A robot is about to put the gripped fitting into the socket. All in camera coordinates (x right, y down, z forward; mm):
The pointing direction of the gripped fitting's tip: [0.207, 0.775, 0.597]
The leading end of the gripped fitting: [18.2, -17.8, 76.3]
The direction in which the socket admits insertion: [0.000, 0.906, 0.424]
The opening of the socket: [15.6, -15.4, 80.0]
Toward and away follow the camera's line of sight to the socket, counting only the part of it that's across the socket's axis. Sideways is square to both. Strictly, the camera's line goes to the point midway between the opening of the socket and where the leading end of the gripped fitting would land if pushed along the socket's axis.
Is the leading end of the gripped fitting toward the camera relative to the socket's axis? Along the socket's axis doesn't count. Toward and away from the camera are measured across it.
yes
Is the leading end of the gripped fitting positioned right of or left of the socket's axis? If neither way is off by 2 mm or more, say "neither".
right
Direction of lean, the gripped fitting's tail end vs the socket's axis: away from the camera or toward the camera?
toward
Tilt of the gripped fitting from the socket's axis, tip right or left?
right
